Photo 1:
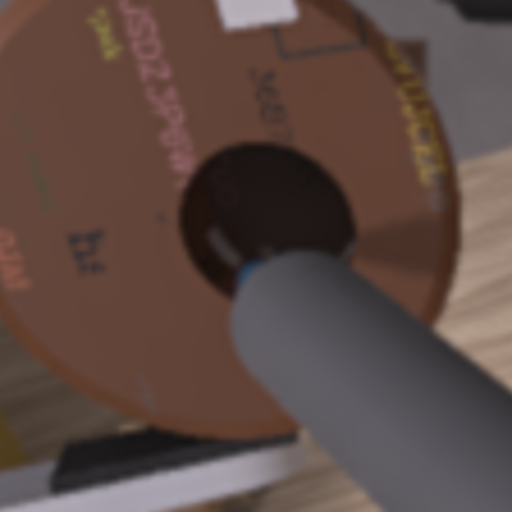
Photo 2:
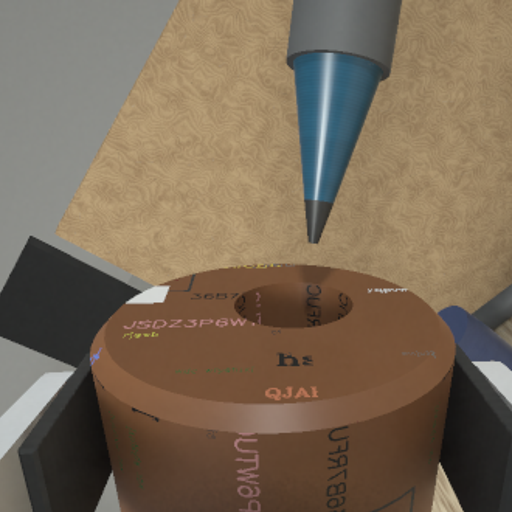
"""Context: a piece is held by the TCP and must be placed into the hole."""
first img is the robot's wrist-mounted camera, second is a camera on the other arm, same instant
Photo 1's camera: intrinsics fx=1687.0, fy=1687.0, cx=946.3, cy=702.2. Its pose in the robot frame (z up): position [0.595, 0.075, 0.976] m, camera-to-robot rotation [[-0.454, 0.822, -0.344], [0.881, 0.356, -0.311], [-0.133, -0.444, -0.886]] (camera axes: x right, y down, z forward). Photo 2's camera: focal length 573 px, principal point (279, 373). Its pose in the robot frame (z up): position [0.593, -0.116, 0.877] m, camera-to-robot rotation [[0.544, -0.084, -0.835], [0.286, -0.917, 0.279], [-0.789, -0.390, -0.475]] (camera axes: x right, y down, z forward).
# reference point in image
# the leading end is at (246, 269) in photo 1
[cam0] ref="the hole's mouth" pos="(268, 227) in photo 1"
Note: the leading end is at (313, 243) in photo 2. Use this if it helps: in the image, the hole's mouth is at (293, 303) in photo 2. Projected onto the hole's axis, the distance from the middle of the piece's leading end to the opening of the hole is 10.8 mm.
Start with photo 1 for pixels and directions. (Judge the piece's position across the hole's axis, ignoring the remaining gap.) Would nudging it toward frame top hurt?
No

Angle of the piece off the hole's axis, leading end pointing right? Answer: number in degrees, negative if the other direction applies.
-17

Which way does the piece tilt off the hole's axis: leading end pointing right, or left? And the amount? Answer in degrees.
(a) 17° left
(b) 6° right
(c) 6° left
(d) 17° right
a

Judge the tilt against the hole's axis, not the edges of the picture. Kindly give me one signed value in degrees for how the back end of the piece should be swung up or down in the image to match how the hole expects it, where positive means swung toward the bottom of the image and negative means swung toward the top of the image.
-6°

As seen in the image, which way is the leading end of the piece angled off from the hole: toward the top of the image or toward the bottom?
top

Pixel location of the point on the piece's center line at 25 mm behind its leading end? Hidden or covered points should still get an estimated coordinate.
(309, 326)

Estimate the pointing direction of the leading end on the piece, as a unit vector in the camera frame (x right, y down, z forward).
[-0.56, -0.42, 0.72]

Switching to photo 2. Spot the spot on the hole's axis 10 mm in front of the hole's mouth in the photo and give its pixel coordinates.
(293, 244)

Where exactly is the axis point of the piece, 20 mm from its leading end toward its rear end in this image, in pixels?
(332, 103)

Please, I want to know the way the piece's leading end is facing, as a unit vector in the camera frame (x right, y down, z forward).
[-0.13, 0.97, 0.22]

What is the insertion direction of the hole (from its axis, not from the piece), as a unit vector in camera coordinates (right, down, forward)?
[0.02, 0.87, 0.49]

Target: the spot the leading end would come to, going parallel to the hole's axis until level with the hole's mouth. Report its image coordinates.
(312, 308)

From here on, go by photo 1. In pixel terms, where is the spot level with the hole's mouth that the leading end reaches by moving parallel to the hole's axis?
(253, 257)
